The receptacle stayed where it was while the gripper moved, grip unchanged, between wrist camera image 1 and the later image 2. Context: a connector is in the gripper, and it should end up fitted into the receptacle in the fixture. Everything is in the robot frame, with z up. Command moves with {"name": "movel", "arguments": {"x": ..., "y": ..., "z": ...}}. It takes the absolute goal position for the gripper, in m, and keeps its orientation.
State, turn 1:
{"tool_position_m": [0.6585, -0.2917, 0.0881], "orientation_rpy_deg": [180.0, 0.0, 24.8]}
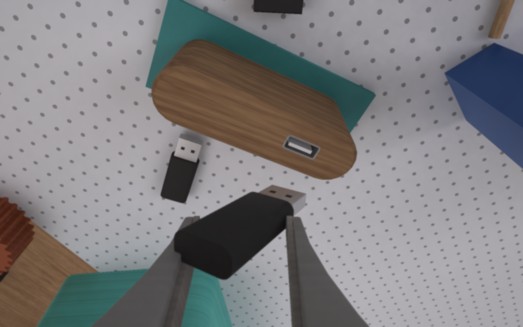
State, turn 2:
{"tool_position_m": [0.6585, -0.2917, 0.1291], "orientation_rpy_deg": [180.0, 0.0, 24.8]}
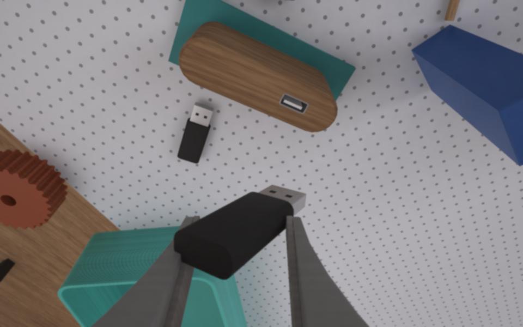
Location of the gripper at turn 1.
[0.6585, -0.2917, 0.0881]
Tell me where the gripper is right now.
[0.6585, -0.2917, 0.1291]
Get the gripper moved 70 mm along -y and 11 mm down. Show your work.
Now at [0.6585, -0.2917, 0.1291]
Move by [0.0000, -0.0700, -0.0110]
x: 0.6585 + 0.0000 = 0.6585
y: -0.2917 - 0.0700 = -0.3617
z: 0.1291 - 0.0110 = 0.1181
So: {"name": "movel", "arguments": {"x": 0.6585, "y": -0.3617, "z": 0.1181}}
